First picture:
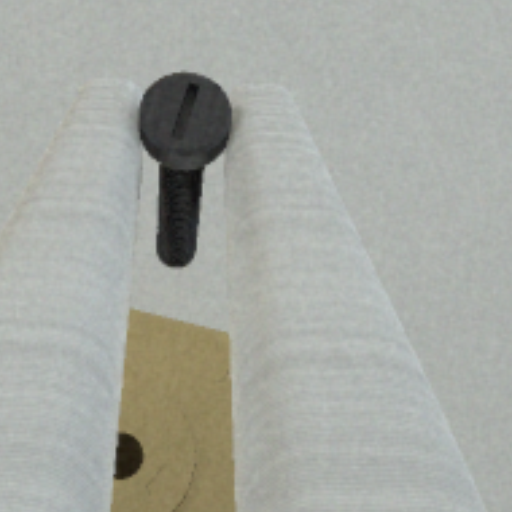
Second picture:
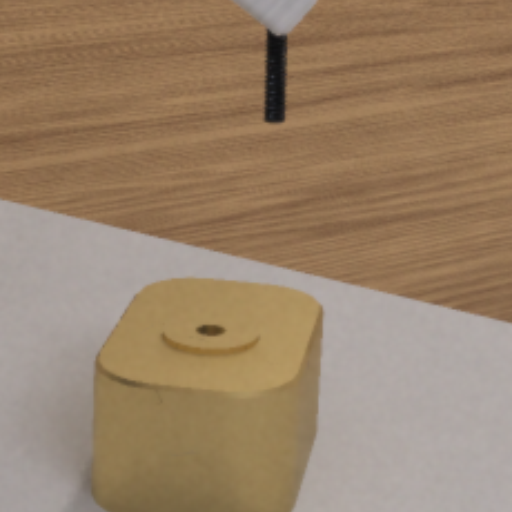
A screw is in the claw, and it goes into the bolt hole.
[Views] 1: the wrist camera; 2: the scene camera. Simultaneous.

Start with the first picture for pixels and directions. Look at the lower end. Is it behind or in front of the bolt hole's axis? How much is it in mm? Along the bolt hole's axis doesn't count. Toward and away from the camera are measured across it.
8.9 mm behind

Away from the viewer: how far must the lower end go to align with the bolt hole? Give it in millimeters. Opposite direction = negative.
-8.9

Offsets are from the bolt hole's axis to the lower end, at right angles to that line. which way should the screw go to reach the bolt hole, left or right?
left

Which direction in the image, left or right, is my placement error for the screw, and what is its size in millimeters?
Right, 6.6 mm

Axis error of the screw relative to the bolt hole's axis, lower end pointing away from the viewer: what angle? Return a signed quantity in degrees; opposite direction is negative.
+1
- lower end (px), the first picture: [176, 250]
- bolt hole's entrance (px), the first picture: [120, 455]
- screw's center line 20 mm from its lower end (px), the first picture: [181, 168]
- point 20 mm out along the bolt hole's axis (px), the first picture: [116, 406]
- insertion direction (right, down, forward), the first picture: [0.01, 0.54, 0.84]
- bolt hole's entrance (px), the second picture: [210, 330]
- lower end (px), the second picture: [274, 120]
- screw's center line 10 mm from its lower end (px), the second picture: [276, 65]
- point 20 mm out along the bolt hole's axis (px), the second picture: [215, 226]
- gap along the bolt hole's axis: 41.8 mm
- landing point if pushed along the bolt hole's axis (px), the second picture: [263, 343]
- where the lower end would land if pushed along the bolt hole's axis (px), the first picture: [173, 380]

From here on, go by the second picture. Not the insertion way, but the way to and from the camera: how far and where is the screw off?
5.4 mm too close to the camera

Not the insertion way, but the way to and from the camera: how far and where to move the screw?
5.4 mm farther from the camera
